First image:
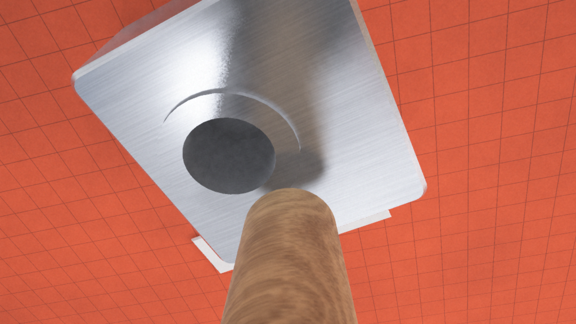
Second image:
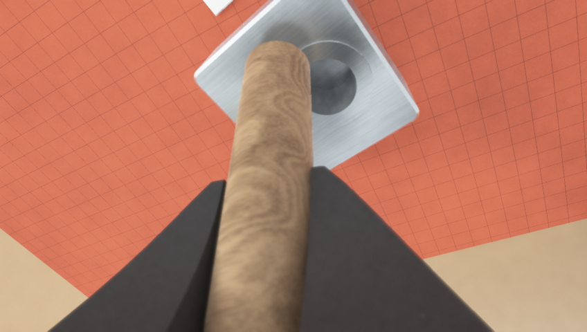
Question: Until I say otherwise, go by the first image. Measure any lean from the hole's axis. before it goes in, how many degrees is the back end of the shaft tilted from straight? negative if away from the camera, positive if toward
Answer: +16°

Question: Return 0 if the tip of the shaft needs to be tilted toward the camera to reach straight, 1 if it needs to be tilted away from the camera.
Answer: 0

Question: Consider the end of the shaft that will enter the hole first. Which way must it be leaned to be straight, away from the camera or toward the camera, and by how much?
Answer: Toward the camera, 16°

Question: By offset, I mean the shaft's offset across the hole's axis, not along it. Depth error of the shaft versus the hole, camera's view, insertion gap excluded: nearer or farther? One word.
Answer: farther

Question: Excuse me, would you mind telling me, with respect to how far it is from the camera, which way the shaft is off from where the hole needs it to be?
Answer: Too far from the camera

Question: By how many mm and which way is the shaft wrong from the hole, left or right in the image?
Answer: 15.8 mm right

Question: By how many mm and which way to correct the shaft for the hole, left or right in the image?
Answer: 15.8 mm left

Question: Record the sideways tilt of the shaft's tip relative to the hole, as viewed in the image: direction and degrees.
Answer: Right, 2°

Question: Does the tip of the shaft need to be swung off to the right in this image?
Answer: No.
